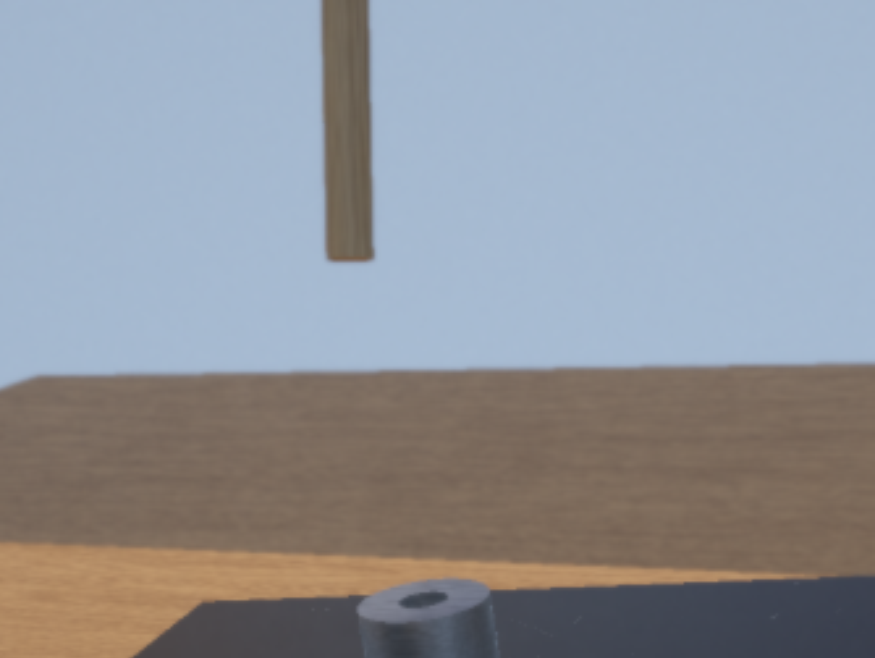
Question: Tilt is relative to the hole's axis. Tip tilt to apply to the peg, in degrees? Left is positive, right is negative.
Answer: -8°
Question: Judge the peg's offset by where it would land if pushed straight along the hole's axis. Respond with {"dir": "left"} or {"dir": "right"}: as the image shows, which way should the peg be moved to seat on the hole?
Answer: {"dir": "right"}
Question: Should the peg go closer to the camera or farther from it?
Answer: Closer
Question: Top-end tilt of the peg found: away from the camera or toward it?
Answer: The top end is tilted 14° away from the camera.
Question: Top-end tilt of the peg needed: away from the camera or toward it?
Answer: The top end needs tilting 14° toward the camera.
